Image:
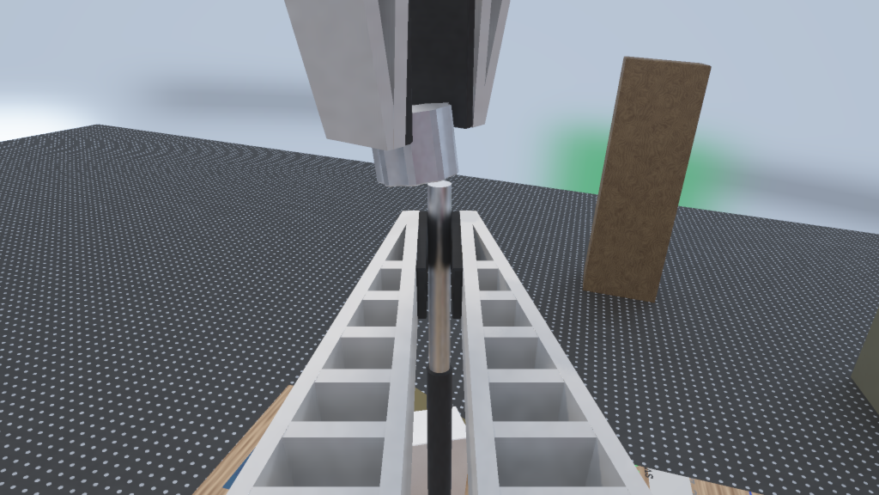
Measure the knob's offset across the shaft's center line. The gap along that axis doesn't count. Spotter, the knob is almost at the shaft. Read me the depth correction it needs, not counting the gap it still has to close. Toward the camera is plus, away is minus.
-34.6 mm
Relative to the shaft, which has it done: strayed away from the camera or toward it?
toward
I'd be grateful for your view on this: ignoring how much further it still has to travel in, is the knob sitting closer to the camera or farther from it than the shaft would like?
closer
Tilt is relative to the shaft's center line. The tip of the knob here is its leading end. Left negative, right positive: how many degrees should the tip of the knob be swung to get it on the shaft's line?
-7°
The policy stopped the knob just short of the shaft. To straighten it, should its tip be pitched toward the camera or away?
Its tip should be pitched away from the camera.
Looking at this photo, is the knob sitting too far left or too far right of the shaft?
It's sitting too far left.
